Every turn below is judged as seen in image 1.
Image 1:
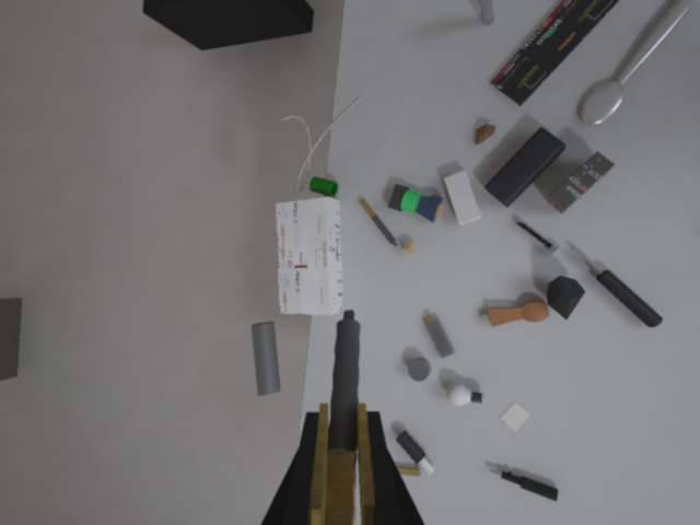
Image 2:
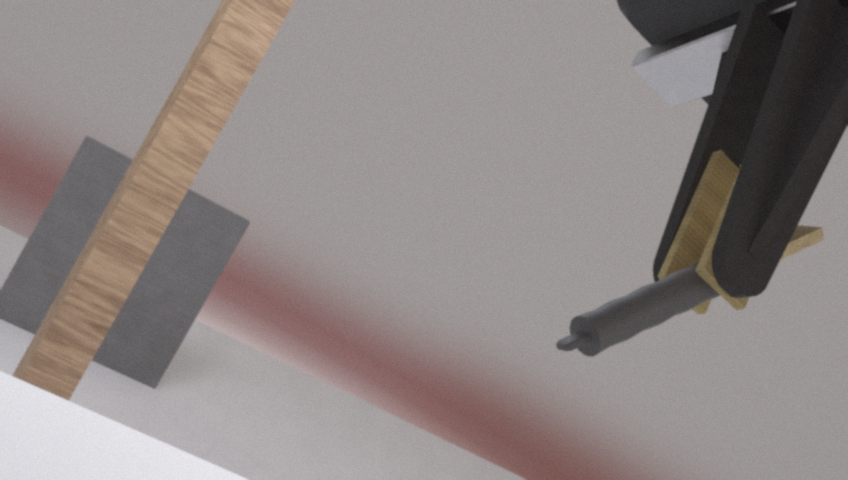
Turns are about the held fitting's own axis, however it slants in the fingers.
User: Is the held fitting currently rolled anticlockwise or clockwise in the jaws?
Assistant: Anticlockwise

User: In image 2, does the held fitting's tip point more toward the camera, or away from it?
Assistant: Toward
